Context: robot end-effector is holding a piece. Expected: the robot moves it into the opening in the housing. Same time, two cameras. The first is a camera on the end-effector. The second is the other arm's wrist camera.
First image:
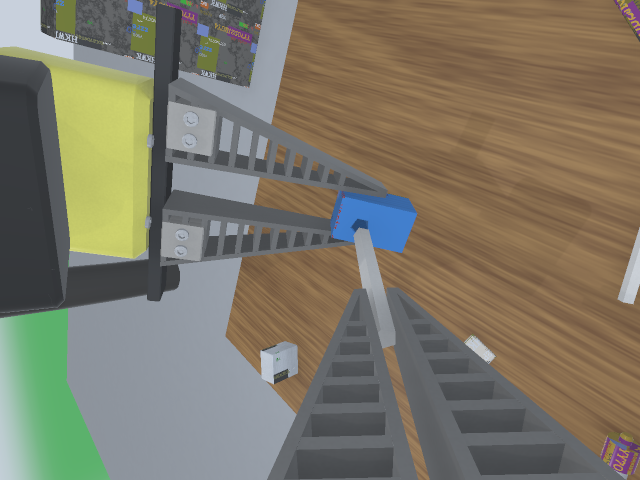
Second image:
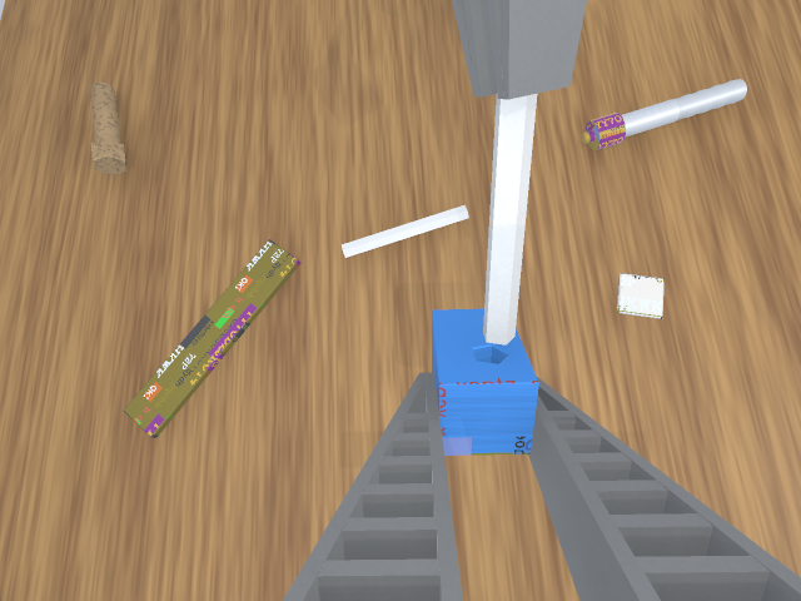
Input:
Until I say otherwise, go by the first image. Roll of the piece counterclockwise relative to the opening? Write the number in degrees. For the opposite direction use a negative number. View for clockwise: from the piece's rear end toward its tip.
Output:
0

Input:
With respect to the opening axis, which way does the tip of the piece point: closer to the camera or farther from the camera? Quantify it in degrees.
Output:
0°

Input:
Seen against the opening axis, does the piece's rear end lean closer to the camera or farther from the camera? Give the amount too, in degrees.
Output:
0°

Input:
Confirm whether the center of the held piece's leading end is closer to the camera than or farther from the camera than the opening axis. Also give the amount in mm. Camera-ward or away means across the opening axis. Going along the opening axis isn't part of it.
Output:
2.0 mm farther
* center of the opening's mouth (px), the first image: [360, 226]
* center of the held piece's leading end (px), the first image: [361, 234]
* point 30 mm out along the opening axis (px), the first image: [368, 261]
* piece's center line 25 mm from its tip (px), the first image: [368, 264]
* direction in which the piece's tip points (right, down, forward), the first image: [0.00, -0.47, 0.88]
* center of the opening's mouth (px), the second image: [489, 353]
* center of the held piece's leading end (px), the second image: [498, 337]
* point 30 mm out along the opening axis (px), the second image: [497, 221]
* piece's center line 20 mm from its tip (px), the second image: [504, 250]
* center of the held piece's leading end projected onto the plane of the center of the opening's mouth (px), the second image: [497, 351]
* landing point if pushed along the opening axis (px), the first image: [361, 230]
